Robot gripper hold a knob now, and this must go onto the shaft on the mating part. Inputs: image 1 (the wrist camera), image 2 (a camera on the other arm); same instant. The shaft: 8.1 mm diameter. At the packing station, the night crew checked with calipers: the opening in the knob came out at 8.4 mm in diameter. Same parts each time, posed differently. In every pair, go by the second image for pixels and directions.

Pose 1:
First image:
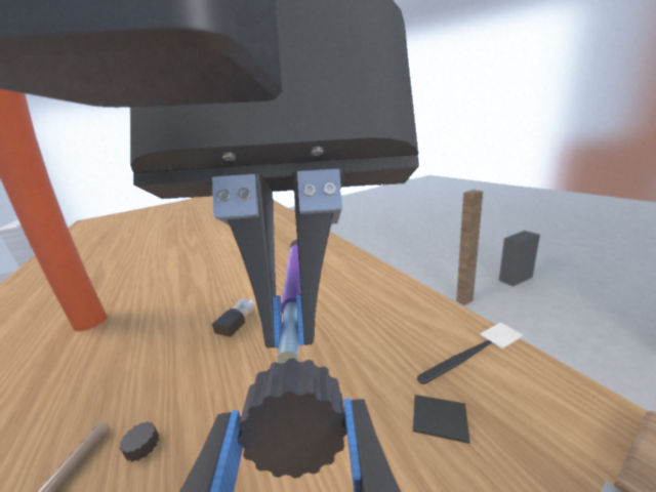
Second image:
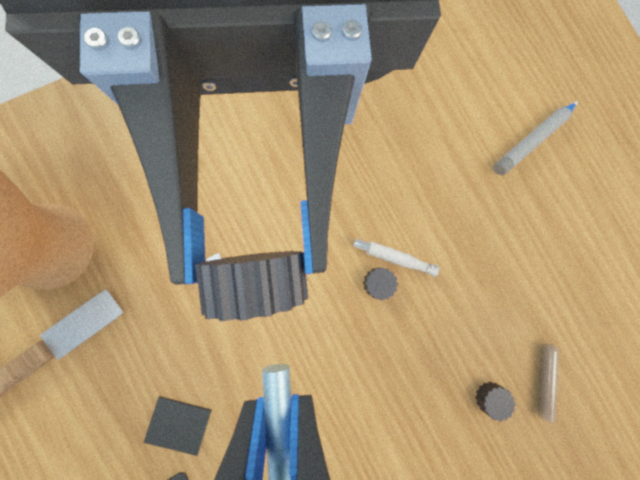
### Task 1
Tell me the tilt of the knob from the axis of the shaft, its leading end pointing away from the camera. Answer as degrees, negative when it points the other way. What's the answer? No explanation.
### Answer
8
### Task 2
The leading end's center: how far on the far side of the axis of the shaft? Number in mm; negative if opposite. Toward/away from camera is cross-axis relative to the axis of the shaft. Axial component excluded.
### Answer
-1
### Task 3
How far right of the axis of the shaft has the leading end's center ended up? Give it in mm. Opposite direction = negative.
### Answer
-4

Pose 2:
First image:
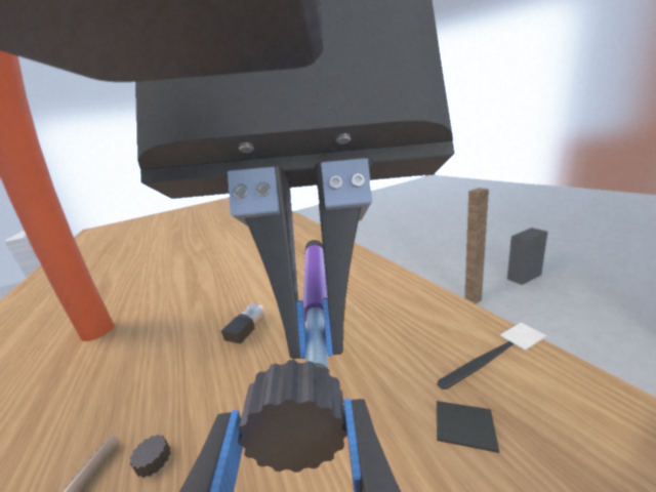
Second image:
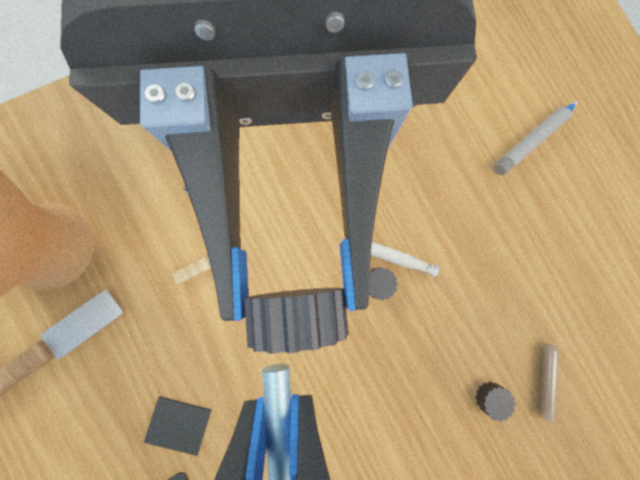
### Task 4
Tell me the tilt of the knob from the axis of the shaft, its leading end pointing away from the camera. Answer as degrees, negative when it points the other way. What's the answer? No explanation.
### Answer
0
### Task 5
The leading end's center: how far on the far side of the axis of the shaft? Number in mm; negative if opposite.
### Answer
1
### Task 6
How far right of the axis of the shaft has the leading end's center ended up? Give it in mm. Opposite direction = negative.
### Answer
7

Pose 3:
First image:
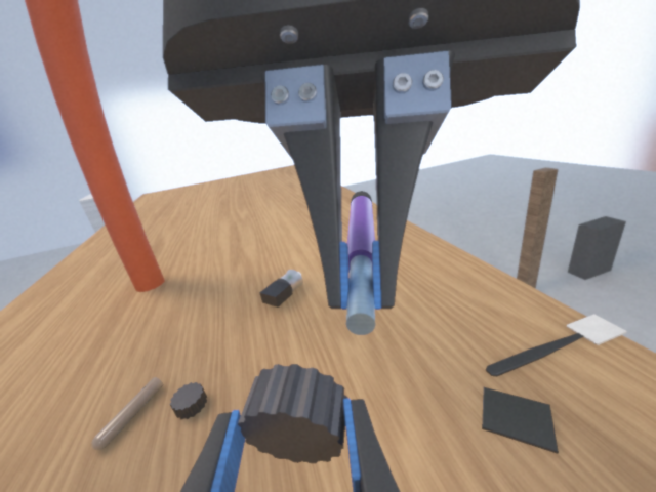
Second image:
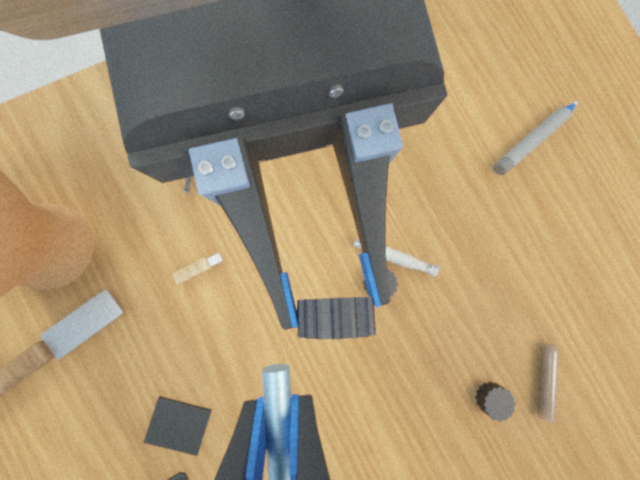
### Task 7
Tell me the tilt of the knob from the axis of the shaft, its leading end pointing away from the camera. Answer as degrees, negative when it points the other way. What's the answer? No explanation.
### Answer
-7
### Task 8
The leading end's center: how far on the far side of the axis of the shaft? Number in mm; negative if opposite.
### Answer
26
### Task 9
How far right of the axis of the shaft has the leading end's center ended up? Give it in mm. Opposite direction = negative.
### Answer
21
